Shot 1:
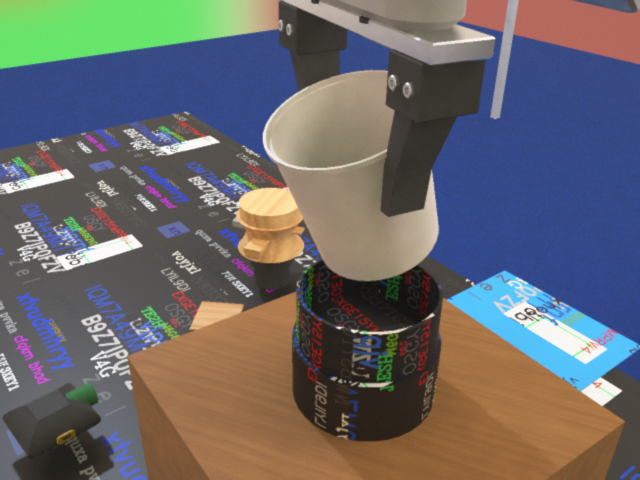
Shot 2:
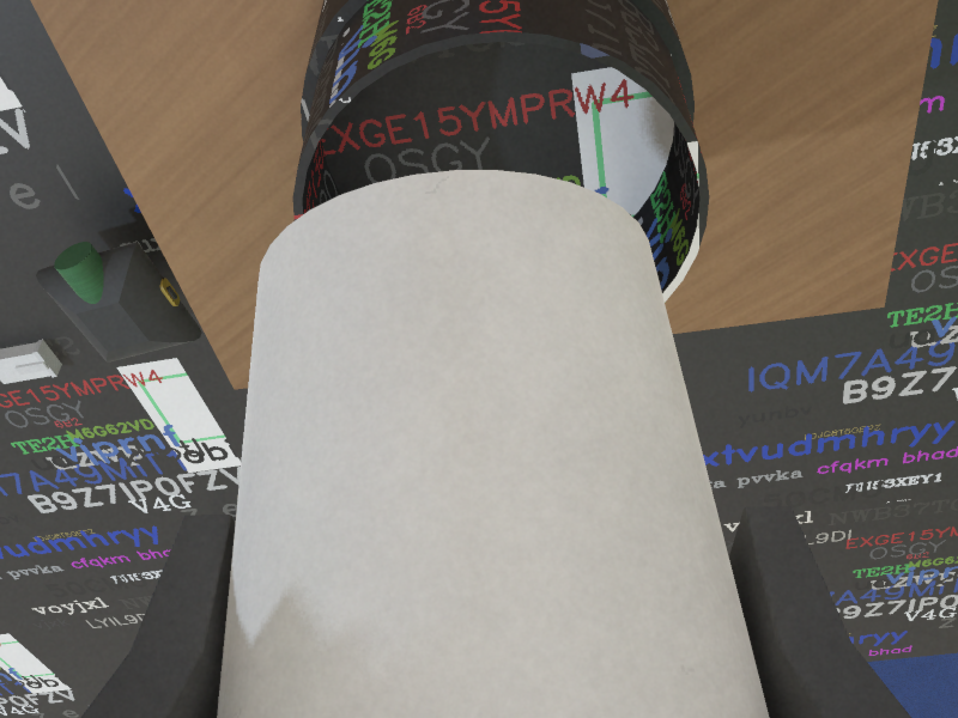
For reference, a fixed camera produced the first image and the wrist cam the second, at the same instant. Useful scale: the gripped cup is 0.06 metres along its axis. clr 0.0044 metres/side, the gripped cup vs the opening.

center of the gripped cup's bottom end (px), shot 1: (378, 235)
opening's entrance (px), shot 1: (369, 288)
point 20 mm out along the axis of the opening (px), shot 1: (372, 247)
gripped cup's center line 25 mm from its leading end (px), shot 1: (364, 190)
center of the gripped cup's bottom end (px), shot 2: (457, 285)
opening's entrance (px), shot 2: (500, 226)
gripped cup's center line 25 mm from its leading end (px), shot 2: (471, 471)
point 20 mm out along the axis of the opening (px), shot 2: (504, 317)
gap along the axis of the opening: 21 mm
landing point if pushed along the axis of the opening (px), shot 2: (458, 191)
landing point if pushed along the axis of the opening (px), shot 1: (375, 277)
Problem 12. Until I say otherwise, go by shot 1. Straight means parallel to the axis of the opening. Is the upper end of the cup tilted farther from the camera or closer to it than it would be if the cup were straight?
closer
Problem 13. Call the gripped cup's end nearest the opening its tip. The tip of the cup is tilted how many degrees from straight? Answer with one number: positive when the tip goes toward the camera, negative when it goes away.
-14°
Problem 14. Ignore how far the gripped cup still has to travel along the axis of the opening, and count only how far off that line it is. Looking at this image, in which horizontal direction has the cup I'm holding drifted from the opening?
To the right.
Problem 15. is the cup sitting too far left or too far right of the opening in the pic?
too far right
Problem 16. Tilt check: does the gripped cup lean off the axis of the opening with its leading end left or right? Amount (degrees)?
15° right
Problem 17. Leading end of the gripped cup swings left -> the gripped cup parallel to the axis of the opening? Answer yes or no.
yes
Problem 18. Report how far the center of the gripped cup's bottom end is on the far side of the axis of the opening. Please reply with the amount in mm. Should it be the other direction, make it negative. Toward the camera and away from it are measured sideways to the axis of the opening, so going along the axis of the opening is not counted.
9
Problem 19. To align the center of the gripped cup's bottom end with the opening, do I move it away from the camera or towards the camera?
towards
